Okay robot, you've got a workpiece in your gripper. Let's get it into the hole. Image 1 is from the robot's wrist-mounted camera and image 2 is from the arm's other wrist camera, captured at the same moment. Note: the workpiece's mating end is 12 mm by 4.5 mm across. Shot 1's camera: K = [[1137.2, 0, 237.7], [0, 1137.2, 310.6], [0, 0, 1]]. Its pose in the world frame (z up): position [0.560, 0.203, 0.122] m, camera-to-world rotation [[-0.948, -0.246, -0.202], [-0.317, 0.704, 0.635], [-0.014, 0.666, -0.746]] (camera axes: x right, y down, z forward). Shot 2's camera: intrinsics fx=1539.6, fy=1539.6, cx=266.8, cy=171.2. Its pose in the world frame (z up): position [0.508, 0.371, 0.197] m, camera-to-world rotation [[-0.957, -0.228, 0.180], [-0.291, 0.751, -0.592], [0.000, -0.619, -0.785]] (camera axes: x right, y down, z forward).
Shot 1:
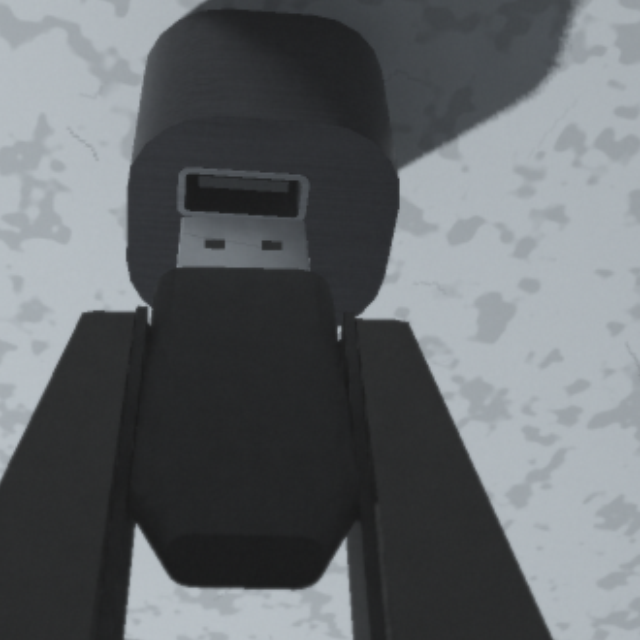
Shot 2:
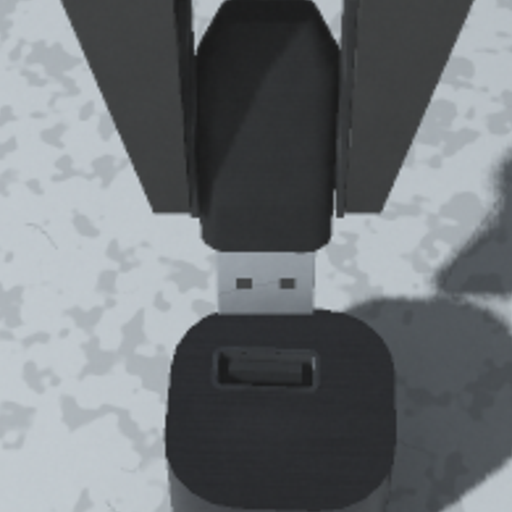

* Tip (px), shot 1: [242, 237]
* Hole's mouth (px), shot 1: [242, 195]
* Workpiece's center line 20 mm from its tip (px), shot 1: [243, 349]
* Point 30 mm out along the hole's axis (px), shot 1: [239, 398]
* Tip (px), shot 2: [265, 302]
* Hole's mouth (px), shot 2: [265, 369]
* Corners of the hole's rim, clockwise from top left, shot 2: [219, 351], [313, 355], [312, 387], [216, 384]
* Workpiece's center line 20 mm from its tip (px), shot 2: [266, 183]
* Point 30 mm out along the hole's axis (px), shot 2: [265, 234]
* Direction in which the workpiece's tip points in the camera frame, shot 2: [-0.01, 0.75, 0.66]
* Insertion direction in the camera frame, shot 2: [0.00, 0.62, 0.79]
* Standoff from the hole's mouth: 11 mm
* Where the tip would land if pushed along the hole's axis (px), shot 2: [265, 349]
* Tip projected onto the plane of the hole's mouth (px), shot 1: [243, 172]

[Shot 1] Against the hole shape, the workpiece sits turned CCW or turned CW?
CCW

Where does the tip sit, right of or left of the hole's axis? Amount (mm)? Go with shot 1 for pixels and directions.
0 mm

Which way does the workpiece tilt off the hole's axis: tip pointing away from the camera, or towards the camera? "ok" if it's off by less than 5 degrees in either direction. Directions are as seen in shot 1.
Away

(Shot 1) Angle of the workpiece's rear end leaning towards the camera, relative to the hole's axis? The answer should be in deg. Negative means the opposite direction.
10.5

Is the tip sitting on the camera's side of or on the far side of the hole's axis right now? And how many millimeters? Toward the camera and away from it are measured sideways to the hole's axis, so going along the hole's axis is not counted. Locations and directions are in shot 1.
3 mm to the camera's side

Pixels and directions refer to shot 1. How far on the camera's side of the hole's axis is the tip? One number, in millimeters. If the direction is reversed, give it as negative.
3

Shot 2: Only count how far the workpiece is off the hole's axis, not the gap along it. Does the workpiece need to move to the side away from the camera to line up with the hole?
No
